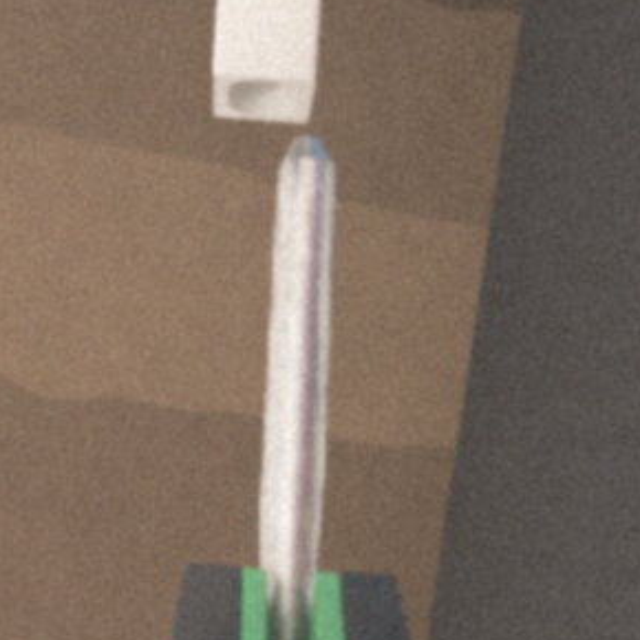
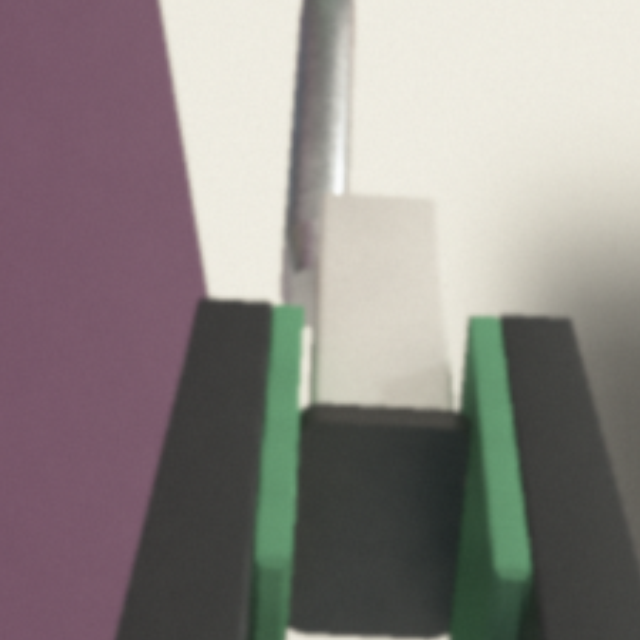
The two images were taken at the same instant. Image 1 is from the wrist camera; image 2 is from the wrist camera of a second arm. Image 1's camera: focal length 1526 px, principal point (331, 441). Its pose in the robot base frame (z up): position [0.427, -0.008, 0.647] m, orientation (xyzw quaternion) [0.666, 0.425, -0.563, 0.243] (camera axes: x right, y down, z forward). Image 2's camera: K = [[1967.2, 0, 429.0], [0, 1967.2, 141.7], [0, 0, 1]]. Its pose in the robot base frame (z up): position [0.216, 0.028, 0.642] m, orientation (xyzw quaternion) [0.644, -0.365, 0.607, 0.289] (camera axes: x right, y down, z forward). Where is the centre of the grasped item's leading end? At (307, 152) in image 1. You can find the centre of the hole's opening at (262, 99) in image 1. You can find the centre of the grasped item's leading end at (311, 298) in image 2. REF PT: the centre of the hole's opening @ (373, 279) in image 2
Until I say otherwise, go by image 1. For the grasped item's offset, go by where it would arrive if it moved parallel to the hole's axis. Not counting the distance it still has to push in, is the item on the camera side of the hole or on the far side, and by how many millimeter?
On the far side, 4.8 mm.
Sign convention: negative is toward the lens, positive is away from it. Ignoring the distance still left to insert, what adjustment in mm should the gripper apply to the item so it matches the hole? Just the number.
-4.8
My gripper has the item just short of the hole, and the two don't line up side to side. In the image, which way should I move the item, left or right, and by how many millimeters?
Left, 5.2 mm
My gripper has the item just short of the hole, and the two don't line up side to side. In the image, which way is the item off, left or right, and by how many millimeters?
Right, 5.2 mm
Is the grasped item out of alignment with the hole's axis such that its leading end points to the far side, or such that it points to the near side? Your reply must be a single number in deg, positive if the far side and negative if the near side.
15
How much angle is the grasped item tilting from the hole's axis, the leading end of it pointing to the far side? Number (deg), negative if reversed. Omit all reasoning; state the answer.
15
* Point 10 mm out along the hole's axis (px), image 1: (257, 191)
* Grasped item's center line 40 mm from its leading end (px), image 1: (291, 501)
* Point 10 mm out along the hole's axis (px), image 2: (372, 228)
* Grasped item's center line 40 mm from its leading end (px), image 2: (325, 41)
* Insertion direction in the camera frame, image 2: [0.03, 0.42, -0.91]
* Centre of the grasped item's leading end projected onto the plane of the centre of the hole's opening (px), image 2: (310, 321)
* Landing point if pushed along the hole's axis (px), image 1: (309, 114)
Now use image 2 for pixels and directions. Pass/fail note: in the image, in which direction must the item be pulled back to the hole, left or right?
Right
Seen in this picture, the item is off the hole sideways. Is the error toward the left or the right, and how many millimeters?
Toward the left, 5.6 mm
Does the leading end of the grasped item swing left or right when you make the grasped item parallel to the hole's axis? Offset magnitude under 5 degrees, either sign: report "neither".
neither
